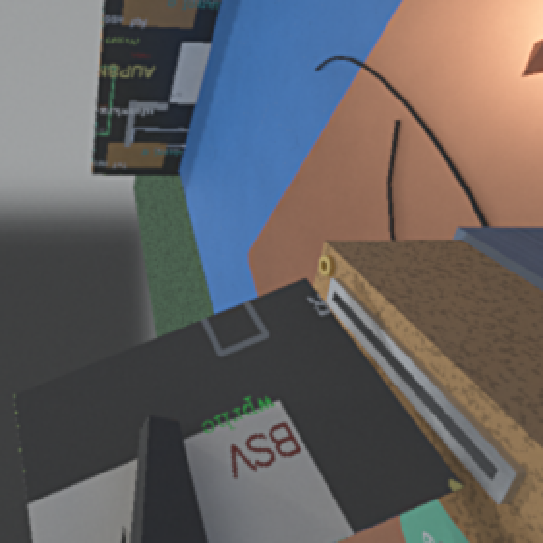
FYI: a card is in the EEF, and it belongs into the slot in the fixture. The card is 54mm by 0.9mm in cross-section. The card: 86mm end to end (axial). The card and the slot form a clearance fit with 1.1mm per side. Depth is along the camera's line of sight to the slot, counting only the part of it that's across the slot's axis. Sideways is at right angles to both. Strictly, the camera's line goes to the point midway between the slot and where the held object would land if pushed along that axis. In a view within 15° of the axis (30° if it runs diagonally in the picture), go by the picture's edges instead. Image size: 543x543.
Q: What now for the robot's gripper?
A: Tilt the card's back end 18.4° up in the image and 12.1° toward the camera, pivoting on its tip. Turn it 17.7° counterclockwise, as seen from its back end. Then slide it straight in.
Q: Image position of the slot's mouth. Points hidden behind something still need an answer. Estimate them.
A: [396, 364]
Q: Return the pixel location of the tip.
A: [371, 364]
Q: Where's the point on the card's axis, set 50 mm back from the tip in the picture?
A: [174, 445]
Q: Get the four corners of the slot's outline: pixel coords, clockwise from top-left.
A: [334, 290], [498, 469], [492, 481], [332, 299]
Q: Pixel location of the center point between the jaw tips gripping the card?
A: [150, 432]
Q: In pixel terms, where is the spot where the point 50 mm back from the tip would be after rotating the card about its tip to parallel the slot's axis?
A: [162, 372]
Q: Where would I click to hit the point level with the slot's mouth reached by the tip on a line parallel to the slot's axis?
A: [395, 363]
